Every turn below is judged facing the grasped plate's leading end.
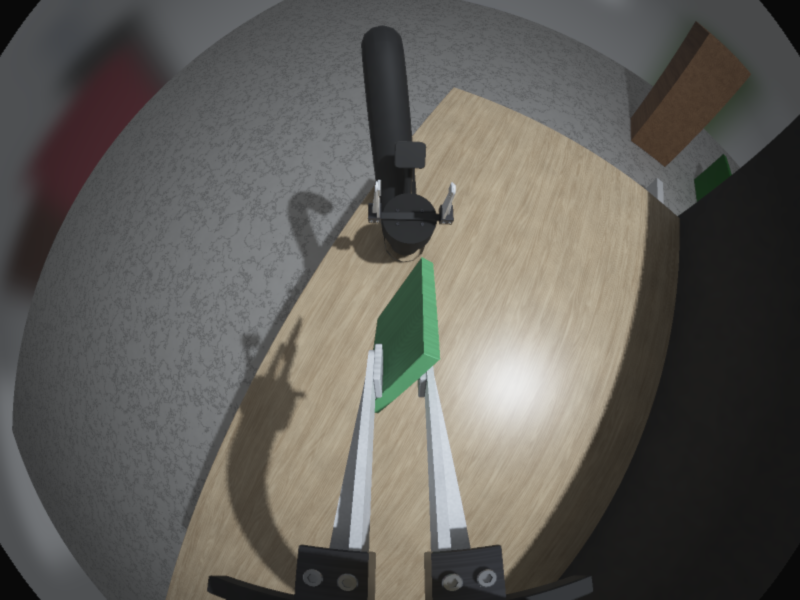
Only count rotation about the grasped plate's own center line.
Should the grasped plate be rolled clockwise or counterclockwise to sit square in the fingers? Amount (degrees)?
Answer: Clockwise, 29.0 degrees

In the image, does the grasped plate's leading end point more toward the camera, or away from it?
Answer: Away

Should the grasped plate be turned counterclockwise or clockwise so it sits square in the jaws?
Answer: Clockwise
